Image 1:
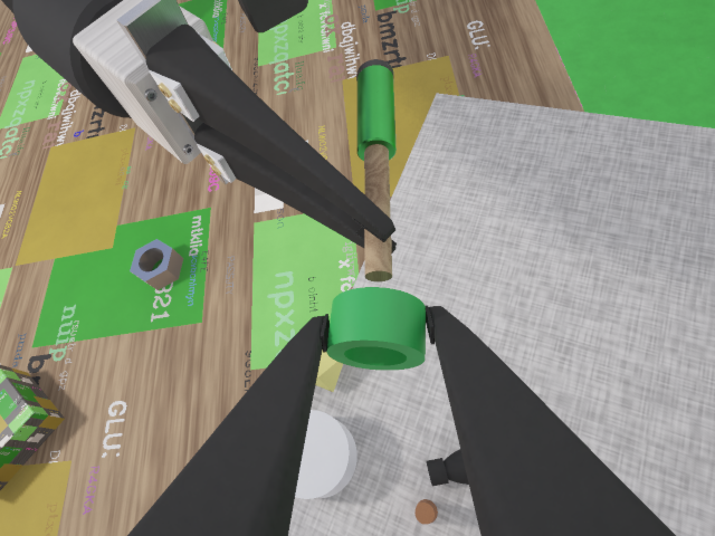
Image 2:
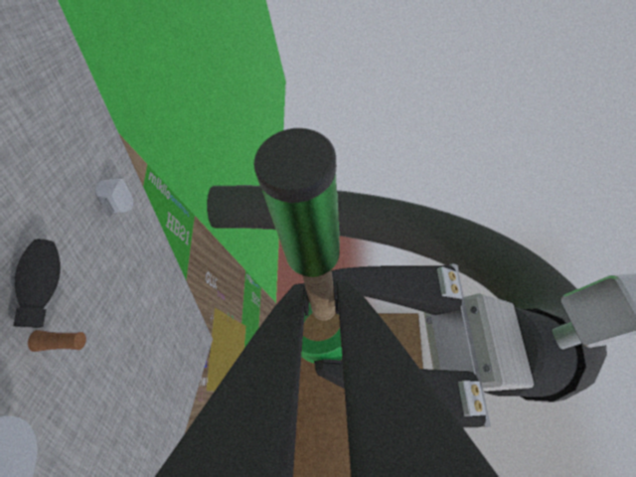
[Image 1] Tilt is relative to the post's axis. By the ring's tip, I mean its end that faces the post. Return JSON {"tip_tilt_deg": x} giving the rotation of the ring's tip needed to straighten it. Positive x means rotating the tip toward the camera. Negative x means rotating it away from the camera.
{"tip_tilt_deg": 3}
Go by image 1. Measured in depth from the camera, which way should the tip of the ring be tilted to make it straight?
Toward the camera
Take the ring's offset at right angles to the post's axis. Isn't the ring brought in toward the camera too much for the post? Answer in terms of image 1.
No
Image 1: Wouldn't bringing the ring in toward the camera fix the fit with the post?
Yes
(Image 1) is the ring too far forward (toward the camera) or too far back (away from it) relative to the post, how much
too far back, 3 mm
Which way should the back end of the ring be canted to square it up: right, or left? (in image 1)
It should be canted right.
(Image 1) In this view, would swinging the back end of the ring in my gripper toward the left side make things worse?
Yes
